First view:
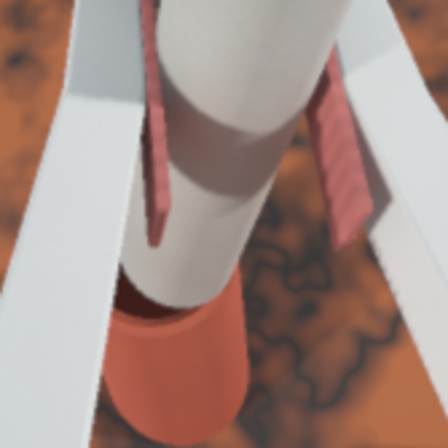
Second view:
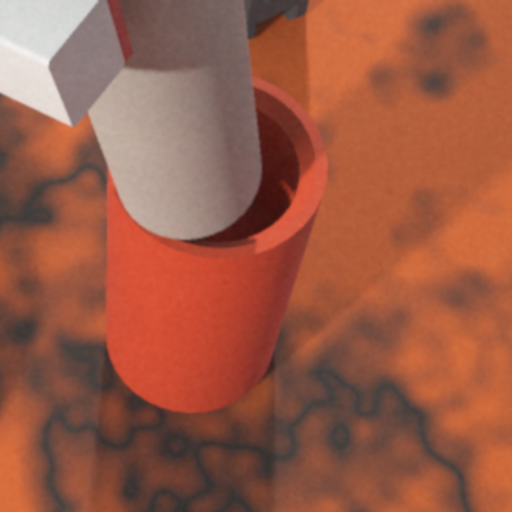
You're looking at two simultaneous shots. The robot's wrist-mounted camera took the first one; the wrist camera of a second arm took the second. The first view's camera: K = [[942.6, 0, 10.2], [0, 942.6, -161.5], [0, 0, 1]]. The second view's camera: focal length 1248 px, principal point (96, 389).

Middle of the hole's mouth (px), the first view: (147, 244)
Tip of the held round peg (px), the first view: (175, 245)
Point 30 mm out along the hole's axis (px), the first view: (127, 160)
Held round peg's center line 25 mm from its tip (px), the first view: (194, 184)
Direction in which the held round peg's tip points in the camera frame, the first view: [0.01, 0.69, 0.72]
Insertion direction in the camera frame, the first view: [0.20, 0.73, 0.66]
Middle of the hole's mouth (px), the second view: (217, 161)
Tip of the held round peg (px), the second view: (188, 171)
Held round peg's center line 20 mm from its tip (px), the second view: (171, 102)
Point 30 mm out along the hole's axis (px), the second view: (239, 25)
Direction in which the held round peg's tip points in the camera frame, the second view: [0.17, 0.27, 0.95]
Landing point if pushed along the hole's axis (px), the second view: (187, 179)
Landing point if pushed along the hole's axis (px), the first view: (176, 251)

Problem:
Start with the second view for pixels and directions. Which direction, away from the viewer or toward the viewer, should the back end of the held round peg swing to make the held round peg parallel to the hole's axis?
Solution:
Away

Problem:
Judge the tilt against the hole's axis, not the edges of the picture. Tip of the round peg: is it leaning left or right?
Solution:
Right.

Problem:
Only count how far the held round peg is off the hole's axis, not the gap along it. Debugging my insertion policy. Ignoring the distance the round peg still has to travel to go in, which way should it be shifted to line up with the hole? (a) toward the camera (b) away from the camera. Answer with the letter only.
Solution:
b

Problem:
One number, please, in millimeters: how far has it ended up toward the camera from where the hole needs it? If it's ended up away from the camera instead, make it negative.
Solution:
+3.7 mm
